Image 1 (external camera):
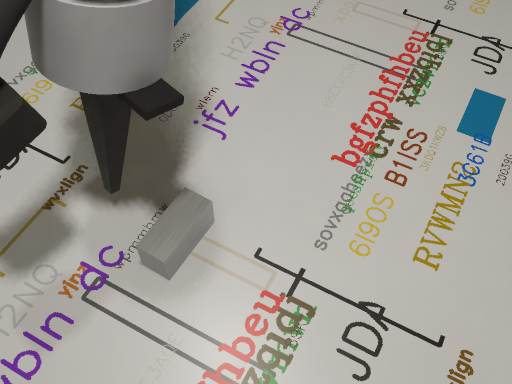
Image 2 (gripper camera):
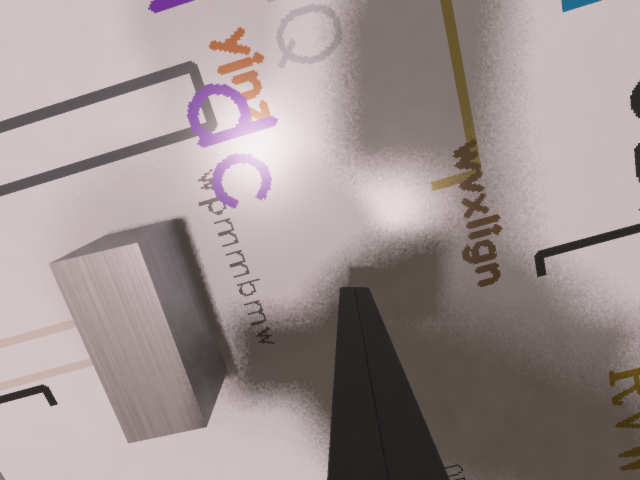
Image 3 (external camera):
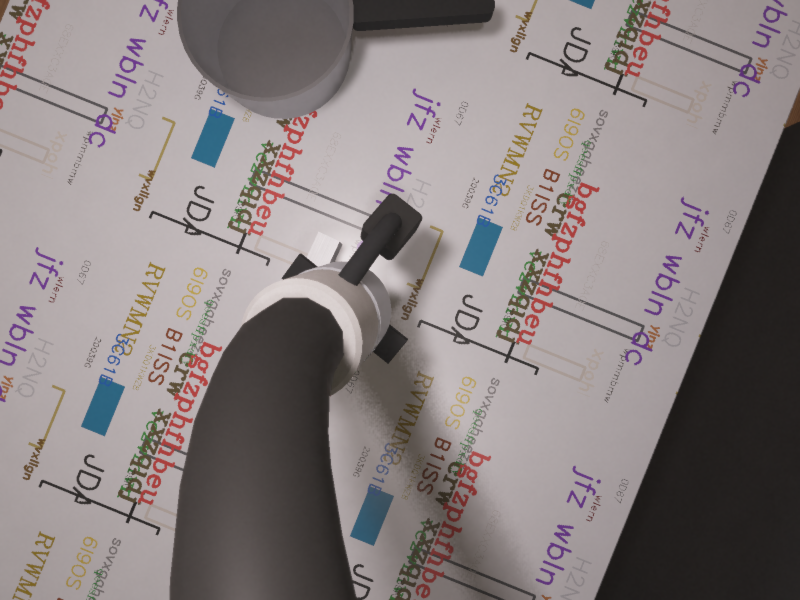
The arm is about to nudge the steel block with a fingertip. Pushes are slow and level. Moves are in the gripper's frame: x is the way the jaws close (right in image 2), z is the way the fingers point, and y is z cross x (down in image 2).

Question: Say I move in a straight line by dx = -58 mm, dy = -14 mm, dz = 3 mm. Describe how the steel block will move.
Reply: It slides, and turns counterclockwise by about 25° (seen from above).

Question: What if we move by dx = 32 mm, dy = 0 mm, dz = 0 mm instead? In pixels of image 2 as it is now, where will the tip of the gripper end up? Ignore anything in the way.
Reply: (475, 296)

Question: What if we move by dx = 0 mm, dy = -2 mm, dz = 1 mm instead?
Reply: (353, 286)

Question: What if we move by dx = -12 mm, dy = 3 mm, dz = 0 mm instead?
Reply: (306, 305)
